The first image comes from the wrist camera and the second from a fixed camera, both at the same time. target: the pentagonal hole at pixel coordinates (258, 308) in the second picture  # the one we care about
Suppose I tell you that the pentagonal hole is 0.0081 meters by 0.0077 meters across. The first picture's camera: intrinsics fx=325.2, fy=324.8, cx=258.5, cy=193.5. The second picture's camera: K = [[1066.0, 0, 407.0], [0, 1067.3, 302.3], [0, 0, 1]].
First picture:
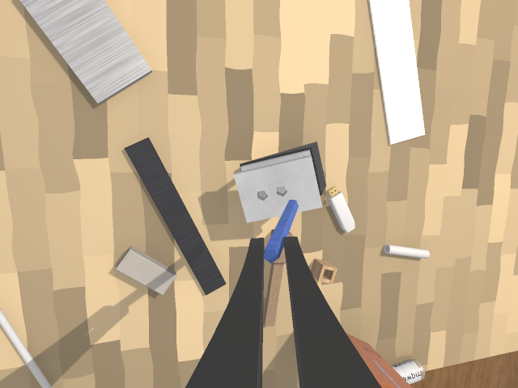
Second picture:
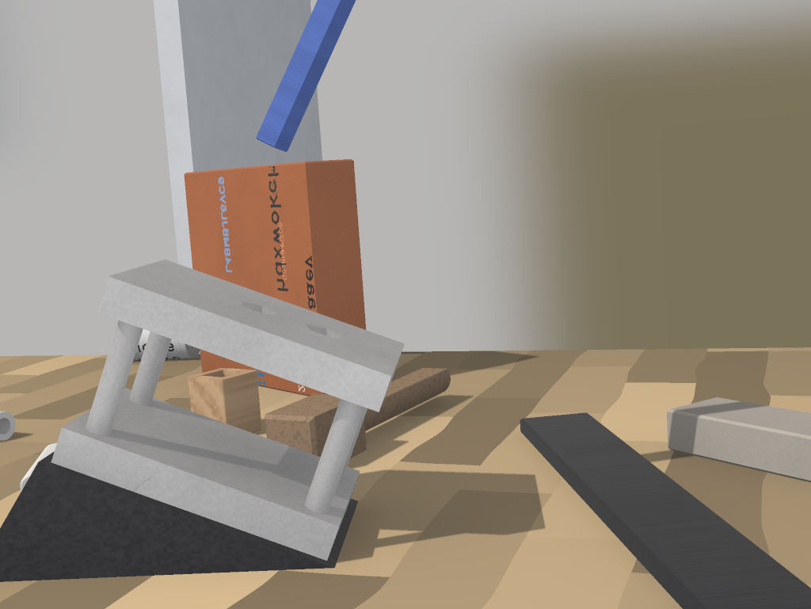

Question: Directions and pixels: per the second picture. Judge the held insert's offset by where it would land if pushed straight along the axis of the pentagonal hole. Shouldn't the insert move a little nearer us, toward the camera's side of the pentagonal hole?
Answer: Yes

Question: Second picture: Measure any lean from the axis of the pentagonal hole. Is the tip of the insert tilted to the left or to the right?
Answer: The tip is tilted to the left.

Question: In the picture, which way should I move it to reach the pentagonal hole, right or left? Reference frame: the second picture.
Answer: right

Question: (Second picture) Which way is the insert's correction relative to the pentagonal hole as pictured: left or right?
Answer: Right

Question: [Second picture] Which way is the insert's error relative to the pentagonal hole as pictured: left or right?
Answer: Left
